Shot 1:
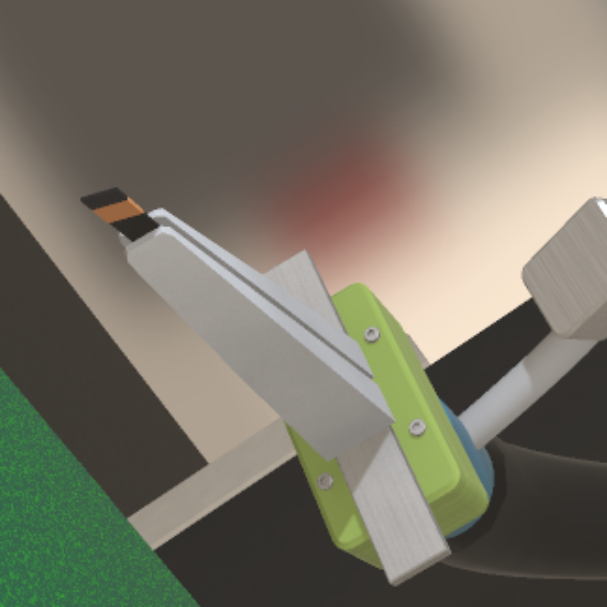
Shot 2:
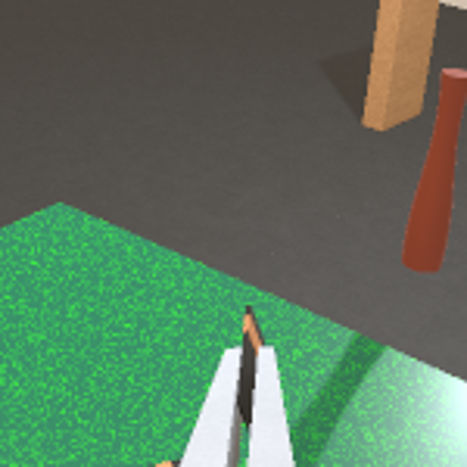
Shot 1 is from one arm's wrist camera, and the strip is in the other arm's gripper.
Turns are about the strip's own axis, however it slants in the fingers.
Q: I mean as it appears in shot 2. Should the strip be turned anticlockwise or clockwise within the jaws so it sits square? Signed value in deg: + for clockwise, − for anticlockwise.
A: +18

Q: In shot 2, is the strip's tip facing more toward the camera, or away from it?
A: away

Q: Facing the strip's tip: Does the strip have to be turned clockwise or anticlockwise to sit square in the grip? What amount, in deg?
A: 18° anticlockwise
